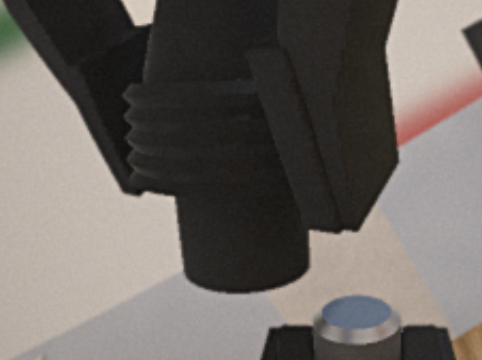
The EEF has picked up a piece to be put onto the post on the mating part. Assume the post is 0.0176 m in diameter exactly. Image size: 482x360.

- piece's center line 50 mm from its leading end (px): (232, 32)
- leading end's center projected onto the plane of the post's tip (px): (249, 285)

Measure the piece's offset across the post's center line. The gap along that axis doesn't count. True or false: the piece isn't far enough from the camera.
False

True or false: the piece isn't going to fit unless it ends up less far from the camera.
True

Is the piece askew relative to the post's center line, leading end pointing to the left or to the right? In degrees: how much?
0 degrees
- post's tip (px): (356, 311)
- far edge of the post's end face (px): (351, 295)

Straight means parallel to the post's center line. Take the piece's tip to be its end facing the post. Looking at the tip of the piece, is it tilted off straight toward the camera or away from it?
Toward

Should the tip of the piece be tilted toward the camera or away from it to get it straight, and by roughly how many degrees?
Away from the camera, 2°
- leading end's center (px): (247, 266)
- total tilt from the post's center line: 2 degrees
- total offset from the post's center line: 26.0 mm
